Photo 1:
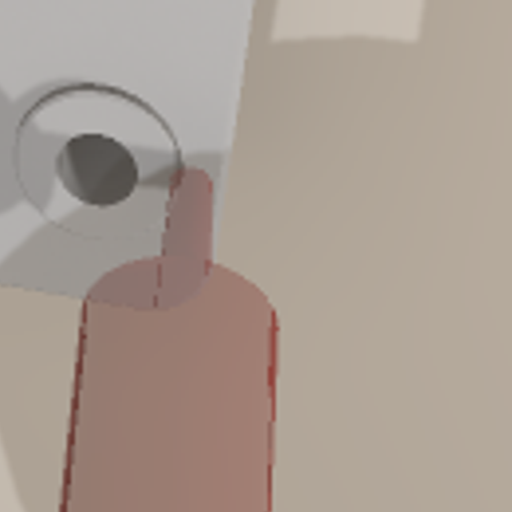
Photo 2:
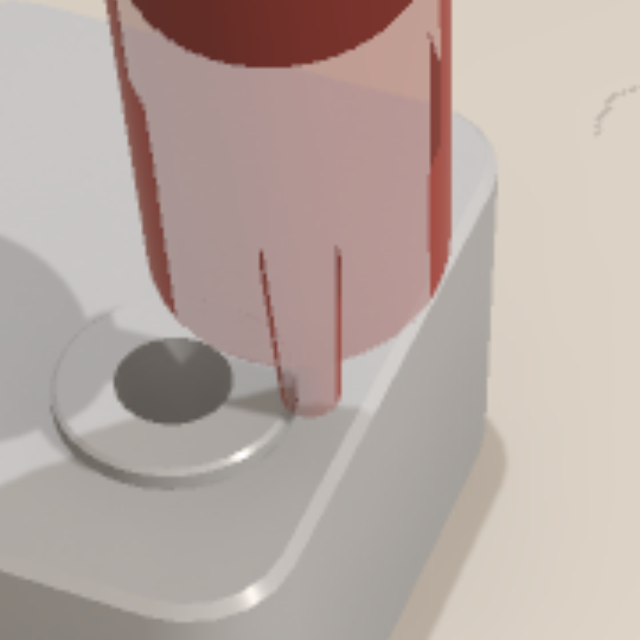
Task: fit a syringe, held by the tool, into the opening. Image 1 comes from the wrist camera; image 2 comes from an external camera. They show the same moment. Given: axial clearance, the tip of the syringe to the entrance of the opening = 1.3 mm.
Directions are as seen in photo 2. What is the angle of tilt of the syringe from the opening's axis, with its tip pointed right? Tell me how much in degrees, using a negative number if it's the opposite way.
2
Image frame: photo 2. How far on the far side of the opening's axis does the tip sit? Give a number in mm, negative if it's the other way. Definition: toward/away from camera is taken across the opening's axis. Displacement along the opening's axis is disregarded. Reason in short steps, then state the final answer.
Photo 2: tip at [310, 391], opening at [173, 380]
Photo 1: tip at [191, 182], opening at [97, 170]
Let g be the gap along the axis, d the offset away from photo 2's camera, and s the offset to the right in photo 2
s ≈ 10.1 mm
In photo 2 it looks -1.4 mm out along the axis: 0.69 g + 0.72 d - 0.02 s = -1.4
In photo 1 it looks -1.6 mm out along the axis: 0.54 g - 0.72 d - 0.43 s = -1.6
Solving: g = 1.3 mm, d = -2.9 mm
=> -2.9
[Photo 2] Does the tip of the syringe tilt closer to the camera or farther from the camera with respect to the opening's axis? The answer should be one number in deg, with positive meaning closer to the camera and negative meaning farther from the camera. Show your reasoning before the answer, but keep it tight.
Tip at [310, 391]
30 mm back along its center line: [291, 154]
If it were straight, that would be at [306, 79]
The difference has a component of 66.0 px closer to the camera
At about 10.13 px/mm, that's 66.0 / 10.13 = 6.5 mm
Its rear end leans asin(6.5 / 30) = 13° that way, so its tip points farther from the camera
=> -13
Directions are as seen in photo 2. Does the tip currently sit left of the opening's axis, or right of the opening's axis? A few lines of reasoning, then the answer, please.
Tip at [310, 391], opening at [173, 380]
Gap along the axis ≈ 1.3 mm
Pushed straight in, it lands at [310, 403]
Its miss has a component of 136.3 px right
Scale that way ≈ 13.51 px/mm
Offset = 136.3 / 13.51 = 10.1 mm
=> right
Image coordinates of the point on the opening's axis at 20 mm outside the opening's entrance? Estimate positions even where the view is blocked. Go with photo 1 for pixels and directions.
[74, 276]
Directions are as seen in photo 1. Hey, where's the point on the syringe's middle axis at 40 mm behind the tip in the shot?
[168, 478]
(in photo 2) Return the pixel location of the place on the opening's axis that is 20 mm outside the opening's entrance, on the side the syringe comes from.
[161, 182]
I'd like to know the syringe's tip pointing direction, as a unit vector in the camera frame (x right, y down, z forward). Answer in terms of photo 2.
[0.05, 0.53, 0.85]
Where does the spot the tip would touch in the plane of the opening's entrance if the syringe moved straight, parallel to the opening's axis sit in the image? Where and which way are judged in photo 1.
[192, 175]
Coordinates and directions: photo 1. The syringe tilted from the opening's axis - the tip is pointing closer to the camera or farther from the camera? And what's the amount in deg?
closer, 12°
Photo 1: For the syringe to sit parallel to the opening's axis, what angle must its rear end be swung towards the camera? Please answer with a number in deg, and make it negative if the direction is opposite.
12
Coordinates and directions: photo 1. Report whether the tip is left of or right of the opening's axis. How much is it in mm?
right, 10.2 mm
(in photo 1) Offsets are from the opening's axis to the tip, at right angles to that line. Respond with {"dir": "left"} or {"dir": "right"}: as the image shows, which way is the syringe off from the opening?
{"dir": "right"}
